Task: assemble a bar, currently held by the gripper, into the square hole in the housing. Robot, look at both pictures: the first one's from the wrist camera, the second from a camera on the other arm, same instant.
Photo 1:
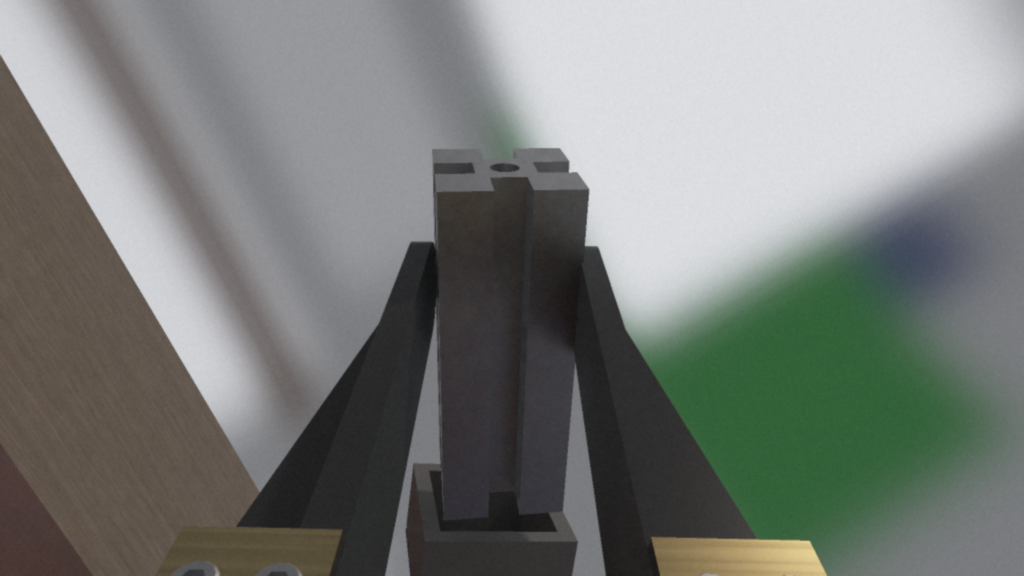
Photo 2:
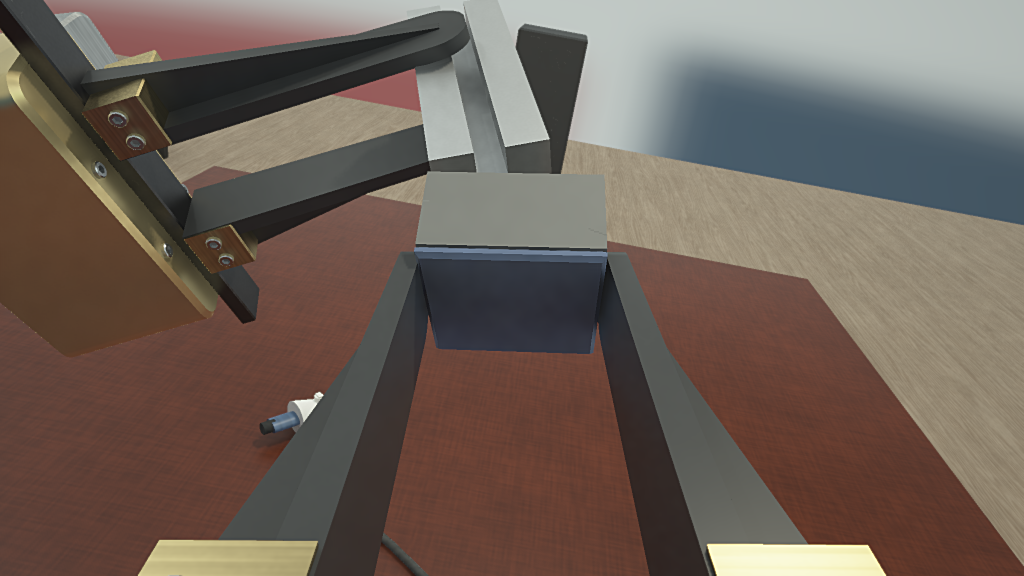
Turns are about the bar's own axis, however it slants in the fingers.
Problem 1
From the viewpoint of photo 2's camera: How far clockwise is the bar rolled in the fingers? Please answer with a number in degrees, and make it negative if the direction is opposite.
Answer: 8
